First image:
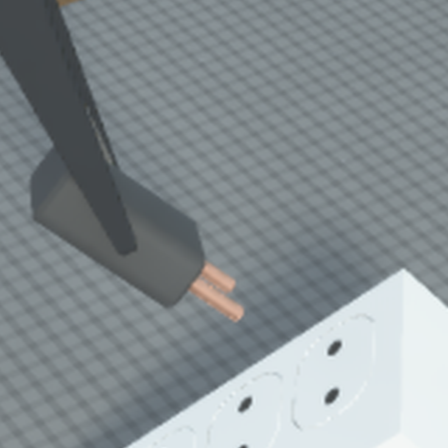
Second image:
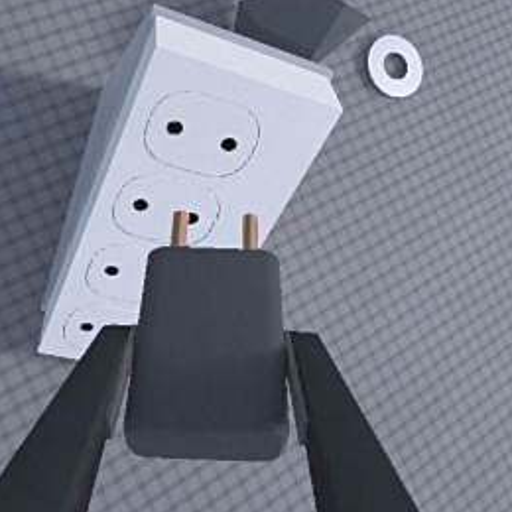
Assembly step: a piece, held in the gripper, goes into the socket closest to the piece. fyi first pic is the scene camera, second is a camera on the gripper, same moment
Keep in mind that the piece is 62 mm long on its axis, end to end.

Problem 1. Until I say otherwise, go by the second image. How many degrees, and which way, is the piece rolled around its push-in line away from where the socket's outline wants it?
21° counterclockwise.
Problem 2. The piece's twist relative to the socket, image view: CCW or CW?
CCW
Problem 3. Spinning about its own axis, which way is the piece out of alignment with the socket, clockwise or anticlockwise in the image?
It's out anticlockwise.
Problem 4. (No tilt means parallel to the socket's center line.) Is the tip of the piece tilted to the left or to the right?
The tip is tilted to the right.
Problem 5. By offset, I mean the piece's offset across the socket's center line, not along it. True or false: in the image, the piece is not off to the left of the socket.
True
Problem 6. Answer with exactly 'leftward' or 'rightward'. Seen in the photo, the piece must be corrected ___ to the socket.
leftward
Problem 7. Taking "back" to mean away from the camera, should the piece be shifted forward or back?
forward
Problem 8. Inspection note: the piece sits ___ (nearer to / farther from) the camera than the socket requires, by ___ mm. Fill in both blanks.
Farther from, 2 mm
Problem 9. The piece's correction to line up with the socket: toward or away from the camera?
Toward
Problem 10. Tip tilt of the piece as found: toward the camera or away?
As found, the tip is tilted 7° toward the camera.
